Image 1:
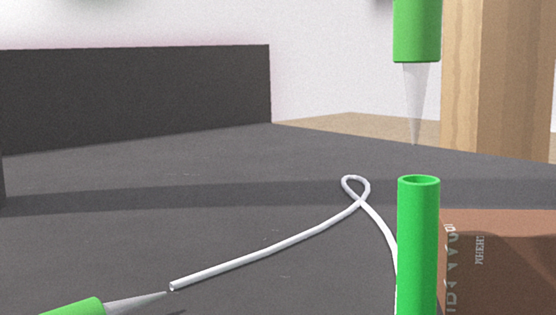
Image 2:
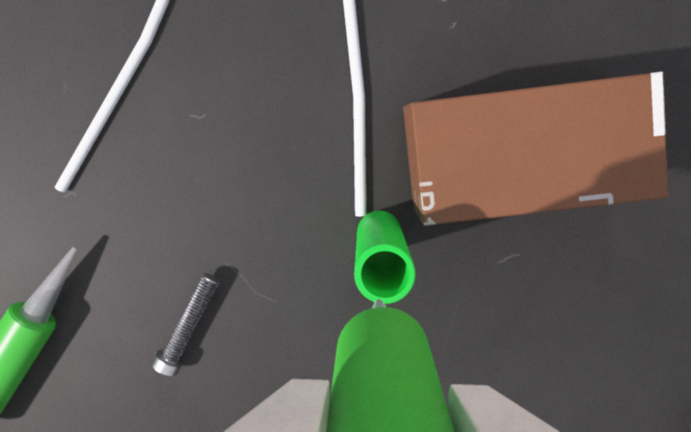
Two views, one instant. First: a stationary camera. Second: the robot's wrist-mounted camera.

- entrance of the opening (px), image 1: (419, 179)
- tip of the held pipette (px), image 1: (414, 144)
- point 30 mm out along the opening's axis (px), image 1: (420, 112)
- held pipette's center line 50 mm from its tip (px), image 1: (417, 26)
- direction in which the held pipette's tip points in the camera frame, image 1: [0.03, 0.98, 0.20]
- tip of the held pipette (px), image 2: (378, 302)
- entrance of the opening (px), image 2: (384, 274)
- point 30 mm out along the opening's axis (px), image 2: (388, 303)
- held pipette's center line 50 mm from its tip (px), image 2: (384, 377)
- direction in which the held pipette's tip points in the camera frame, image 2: [0.03, -0.15, 0.99]
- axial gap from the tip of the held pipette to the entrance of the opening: 16.4 mm
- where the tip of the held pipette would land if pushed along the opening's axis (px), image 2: (377, 287)
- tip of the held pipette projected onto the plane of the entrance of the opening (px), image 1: (413, 181)
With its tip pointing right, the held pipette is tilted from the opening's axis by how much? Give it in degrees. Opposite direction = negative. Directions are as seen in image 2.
0
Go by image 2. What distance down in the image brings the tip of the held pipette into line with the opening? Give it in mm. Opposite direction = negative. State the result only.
-3.9
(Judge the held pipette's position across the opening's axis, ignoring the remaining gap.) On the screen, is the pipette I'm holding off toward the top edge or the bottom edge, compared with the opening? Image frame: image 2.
bottom
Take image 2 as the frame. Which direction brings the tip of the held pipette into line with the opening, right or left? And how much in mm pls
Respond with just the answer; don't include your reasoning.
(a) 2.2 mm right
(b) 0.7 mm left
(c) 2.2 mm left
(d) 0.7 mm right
a
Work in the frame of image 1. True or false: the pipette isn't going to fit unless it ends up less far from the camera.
False
